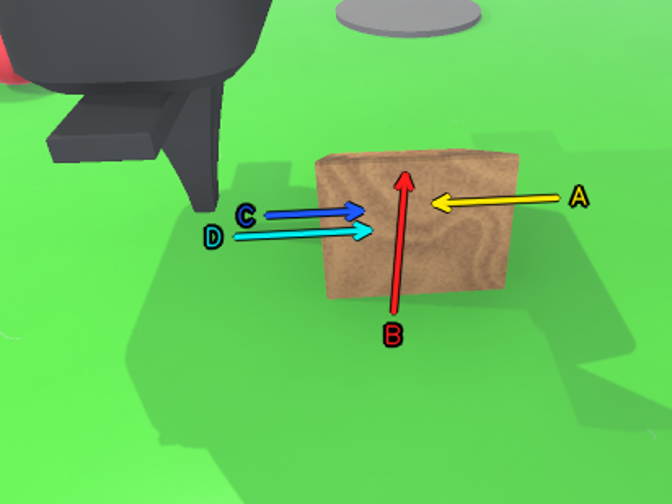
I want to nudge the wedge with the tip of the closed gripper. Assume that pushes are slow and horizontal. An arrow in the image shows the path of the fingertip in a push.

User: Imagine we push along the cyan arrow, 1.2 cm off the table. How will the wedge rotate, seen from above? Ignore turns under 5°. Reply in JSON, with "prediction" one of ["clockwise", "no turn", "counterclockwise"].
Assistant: {"prediction": "counterclockwise"}
